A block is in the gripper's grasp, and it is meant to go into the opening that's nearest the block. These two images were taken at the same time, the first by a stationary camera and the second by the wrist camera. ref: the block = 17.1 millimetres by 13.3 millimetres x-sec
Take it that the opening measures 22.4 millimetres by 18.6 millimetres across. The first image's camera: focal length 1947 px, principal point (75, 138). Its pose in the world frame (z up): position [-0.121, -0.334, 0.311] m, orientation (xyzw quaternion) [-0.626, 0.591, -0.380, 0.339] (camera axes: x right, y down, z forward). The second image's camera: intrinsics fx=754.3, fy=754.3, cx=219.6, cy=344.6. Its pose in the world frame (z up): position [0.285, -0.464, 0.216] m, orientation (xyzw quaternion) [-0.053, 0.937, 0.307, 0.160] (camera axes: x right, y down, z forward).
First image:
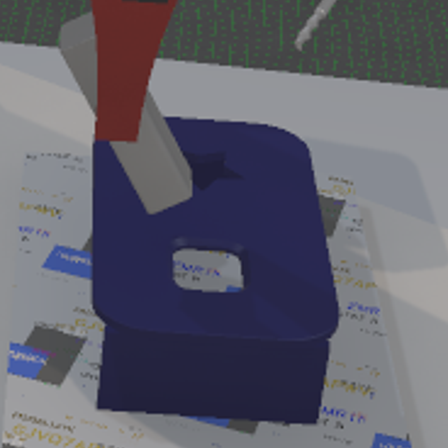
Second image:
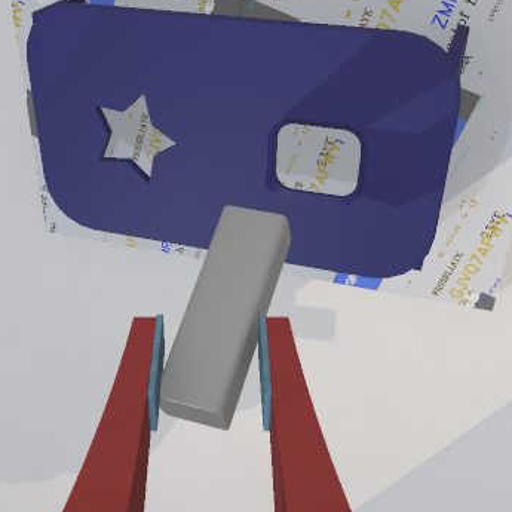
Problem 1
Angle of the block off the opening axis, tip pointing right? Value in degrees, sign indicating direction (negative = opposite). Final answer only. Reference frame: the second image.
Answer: 1

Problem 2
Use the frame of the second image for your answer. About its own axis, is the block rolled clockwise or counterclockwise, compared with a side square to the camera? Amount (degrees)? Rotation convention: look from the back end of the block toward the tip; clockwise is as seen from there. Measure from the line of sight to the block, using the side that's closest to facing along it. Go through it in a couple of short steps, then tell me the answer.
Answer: Across its tip, its midline runs from (227, 218) to (289, 229)
Square to the camera, that would run from (226, 213) to (289, 235)
So it's rolled about 18° counterclockwise
Answer: 18 degrees counterclockwise

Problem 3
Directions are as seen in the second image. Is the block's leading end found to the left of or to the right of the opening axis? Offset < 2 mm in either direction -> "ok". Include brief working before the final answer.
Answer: Tip at (258, 224), opening at (315, 163)
Gap along the axis ≈ 15.6 mm
Pushed straight in, it lands at (274, 199)
Its miss has a component of 38.3 px left
Scale that way ≈ 3.66 px/mm
Offset = 38.3 / 3.66 = 10.5 mm
Answer: Left

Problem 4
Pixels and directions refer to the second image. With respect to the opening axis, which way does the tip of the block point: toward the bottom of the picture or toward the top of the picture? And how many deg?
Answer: 31 degrees up

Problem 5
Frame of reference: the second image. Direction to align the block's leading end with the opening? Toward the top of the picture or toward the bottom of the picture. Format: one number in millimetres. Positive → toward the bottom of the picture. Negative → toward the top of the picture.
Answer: -11.8

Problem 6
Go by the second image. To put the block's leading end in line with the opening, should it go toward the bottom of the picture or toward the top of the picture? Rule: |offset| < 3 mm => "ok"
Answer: Up
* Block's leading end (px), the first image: (169, 191)
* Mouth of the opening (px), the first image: (208, 264)
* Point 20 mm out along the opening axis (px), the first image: (216, 200)
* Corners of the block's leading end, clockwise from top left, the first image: (147, 185), (191, 167), (193, 197), (147, 216)
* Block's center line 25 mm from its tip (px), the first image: (129, 117)
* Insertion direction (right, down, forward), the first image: [-0.08, 0.87, 0.48]
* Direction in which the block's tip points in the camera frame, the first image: [0.44, 0.80, 0.41]
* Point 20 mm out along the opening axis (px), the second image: (295, 194)
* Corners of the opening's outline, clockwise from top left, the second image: (275, 123), (361, 134), (354, 202), (272, 190)
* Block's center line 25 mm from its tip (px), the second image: (228, 308)
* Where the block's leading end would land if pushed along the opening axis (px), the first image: (164, 240)
